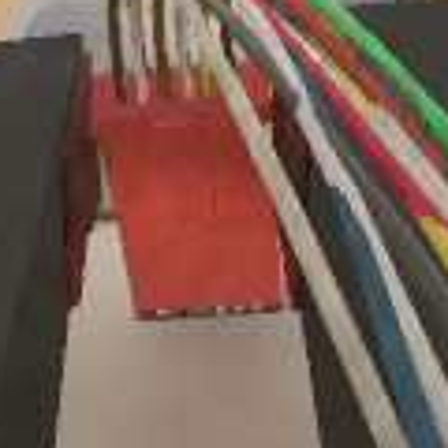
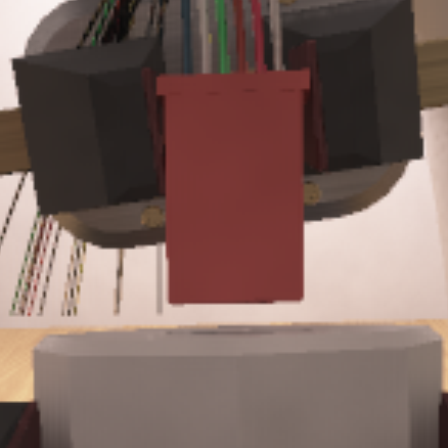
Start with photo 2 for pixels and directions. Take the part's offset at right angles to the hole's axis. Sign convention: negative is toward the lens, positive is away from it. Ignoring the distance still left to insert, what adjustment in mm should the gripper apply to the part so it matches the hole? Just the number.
-2.4
